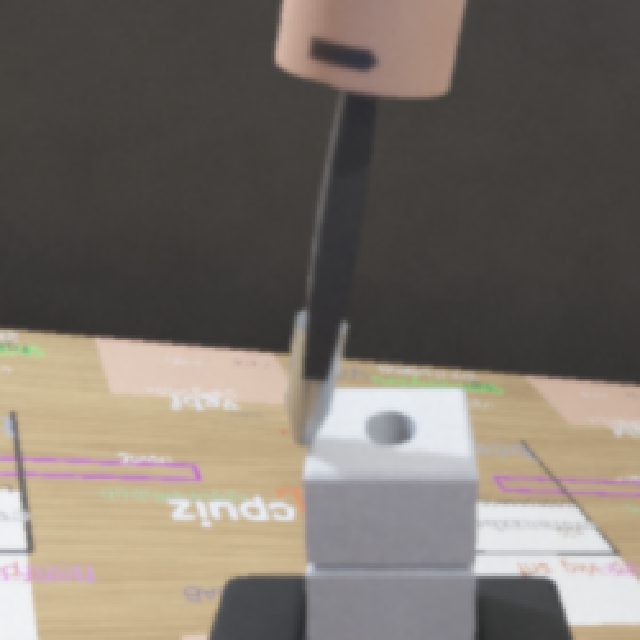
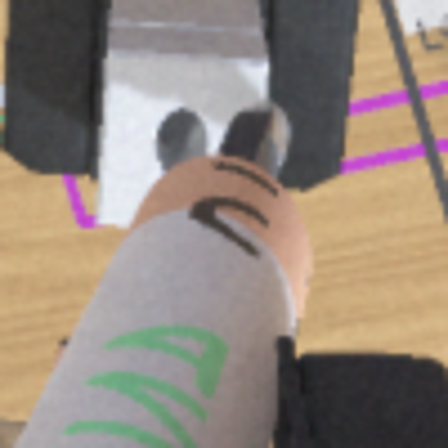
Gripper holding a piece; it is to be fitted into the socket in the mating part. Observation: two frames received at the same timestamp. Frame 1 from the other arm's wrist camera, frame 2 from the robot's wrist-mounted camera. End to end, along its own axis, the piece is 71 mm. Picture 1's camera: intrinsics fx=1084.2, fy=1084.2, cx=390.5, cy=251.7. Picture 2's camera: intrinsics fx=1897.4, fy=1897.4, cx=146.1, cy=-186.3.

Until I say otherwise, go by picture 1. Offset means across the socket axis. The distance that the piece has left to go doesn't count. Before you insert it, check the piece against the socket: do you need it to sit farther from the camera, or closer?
Farther
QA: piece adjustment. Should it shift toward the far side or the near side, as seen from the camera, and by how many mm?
Far side, 2 mm
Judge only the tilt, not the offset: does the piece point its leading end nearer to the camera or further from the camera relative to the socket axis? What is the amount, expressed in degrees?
further, 1°
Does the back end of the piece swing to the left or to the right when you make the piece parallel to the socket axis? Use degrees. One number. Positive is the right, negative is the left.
-10
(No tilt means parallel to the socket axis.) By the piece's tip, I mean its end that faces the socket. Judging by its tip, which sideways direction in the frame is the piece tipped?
Left
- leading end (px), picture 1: [302, 438]
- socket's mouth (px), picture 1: [390, 427]
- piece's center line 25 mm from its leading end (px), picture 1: [359, 93]
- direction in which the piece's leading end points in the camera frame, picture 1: [-0.17, 0.93, 0.33]
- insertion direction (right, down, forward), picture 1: [0.00, 0.95, 0.32]
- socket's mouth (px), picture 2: [181, 144]
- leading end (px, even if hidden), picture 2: [269, 122]
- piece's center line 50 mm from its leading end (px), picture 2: [150, 445]
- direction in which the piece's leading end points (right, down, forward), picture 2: [0.18, -0.15, 0.97]
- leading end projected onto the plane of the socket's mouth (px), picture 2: [269, 121]
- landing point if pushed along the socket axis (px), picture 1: [302, 442]
